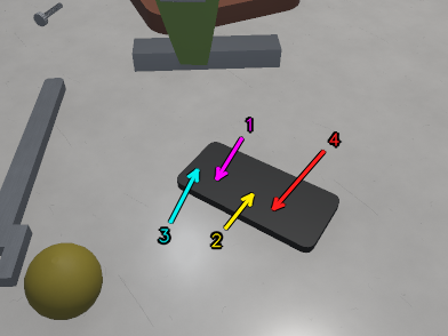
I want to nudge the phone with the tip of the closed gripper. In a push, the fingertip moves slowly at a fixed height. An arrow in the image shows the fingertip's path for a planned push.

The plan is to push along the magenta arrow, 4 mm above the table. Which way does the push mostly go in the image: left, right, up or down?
down

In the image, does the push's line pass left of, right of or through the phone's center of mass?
Left of it

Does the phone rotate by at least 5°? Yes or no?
Yes
